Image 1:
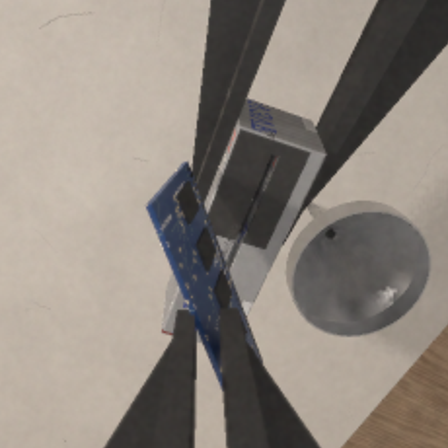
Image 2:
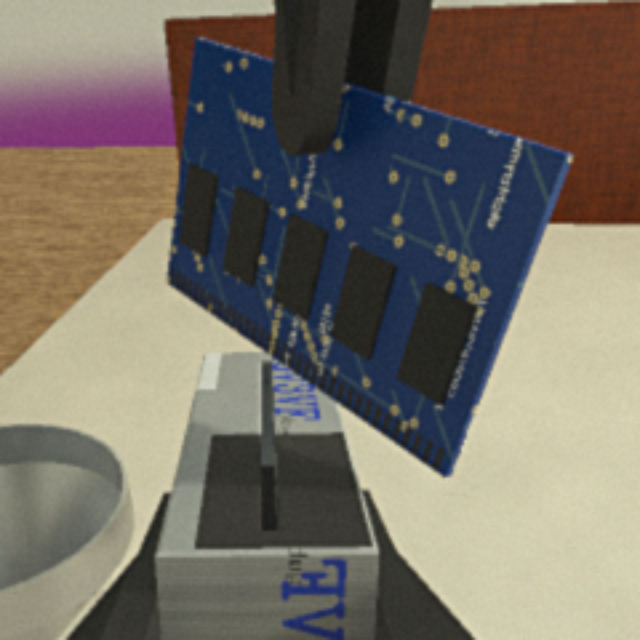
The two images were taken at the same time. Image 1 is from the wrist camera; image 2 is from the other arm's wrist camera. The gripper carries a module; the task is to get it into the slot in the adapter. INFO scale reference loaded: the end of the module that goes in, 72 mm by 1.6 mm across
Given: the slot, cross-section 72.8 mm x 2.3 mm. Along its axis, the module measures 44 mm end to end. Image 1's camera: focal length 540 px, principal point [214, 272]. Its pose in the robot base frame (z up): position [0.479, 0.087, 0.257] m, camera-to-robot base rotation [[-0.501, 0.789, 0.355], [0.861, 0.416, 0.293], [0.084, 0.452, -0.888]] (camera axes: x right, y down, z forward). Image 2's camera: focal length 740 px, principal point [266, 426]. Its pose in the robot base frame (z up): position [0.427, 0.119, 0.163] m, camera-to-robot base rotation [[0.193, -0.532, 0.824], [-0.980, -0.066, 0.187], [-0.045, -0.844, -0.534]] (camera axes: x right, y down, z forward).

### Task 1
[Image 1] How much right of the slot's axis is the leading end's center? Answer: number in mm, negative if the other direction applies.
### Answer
-2.8
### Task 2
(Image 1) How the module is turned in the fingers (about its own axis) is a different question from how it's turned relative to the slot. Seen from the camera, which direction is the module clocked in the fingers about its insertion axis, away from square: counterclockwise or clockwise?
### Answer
counterclockwise
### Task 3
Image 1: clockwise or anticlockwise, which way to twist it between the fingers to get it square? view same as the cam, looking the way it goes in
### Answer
clockwise
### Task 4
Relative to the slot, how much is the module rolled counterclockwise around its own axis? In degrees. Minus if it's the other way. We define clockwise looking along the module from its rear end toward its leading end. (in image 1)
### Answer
40
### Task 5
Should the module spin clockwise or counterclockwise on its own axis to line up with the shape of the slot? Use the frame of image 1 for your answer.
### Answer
clockwise
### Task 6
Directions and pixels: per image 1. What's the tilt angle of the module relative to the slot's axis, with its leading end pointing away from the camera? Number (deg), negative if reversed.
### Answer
12
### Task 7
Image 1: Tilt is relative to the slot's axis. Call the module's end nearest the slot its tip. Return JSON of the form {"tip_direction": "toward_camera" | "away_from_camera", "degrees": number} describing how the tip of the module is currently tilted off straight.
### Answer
{"tip_direction": "away_from_camera", "degrees": 12}
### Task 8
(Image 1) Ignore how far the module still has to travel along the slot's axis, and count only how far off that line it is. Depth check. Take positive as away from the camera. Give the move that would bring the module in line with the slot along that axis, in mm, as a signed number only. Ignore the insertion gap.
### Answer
+1.3
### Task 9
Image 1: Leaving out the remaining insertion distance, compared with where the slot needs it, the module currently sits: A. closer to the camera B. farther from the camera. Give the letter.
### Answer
A
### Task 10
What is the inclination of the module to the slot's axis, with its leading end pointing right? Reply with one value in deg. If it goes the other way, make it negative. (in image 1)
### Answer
7
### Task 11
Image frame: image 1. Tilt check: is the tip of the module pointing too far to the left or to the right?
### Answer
right
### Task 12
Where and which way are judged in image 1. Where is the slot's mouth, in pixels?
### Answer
[233, 253]
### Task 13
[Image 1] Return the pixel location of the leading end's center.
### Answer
[226, 269]
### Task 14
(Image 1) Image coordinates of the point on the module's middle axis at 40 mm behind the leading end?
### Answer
[207, 332]
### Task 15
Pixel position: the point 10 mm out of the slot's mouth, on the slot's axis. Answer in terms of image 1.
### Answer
[234, 270]
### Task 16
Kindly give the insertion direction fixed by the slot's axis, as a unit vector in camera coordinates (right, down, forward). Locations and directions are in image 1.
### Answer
[0.00, -0.58, 0.82]
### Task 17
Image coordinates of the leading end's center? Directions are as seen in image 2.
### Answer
[284, 363]
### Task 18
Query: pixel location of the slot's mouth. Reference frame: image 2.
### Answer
[267, 422]
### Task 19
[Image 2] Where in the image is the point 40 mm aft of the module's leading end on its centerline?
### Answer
[338, 114]
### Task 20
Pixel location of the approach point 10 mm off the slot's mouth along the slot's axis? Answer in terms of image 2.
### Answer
[266, 368]
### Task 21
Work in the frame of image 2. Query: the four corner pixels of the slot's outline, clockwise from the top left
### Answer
[261, 361], [271, 361], [278, 526], [260, 526]
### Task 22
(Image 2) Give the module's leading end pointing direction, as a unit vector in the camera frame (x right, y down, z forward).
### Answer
[-0.18, 0.84, 0.51]
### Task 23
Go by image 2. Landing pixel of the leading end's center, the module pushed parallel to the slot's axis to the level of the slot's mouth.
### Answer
[284, 423]
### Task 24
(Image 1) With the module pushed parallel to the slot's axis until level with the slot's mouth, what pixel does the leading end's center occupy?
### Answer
[225, 250]
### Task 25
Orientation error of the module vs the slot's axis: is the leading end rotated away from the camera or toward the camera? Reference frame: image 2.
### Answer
away
